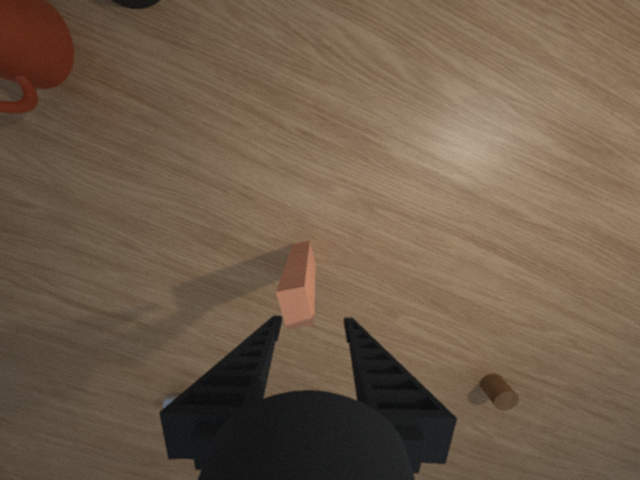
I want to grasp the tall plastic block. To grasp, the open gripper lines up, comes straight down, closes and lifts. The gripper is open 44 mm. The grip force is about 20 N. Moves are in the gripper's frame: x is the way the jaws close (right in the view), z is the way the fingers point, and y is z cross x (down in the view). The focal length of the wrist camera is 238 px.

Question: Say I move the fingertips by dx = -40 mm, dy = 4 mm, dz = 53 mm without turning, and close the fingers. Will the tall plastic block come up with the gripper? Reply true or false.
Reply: false

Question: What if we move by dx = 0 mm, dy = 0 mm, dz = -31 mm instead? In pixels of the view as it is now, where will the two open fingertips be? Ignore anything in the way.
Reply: (275, 348) and (348, 350)

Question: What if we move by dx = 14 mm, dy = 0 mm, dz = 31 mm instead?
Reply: (304, 297) and (356, 298)

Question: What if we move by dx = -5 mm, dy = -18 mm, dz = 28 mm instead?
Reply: (280, 278) and (335, 279)

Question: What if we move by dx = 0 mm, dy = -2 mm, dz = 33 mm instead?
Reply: (287, 293) and (339, 295)

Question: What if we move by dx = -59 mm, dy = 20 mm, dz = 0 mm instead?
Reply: (202, 339) and (262, 341)

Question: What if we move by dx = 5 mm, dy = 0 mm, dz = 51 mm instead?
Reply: (295, 286) and (343, 287)

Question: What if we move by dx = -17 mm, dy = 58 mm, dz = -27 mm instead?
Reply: (251, 416) and (316, 418)
